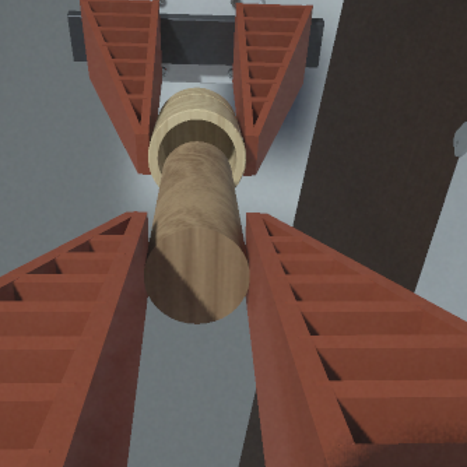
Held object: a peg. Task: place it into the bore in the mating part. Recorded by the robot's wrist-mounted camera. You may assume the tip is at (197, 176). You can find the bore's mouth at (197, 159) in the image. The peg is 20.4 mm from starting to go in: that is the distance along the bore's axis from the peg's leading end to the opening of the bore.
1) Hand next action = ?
It's lined up and straight, so guide it straight in.
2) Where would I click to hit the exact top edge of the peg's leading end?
(196, 141)
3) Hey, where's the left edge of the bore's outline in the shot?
(157, 160)
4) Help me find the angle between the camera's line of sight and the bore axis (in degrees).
14.6 degrees
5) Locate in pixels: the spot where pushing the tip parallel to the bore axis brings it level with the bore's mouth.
(197, 159)
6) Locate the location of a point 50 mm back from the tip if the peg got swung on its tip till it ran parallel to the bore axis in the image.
(197, 234)
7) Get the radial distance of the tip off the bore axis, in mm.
0.0 mm
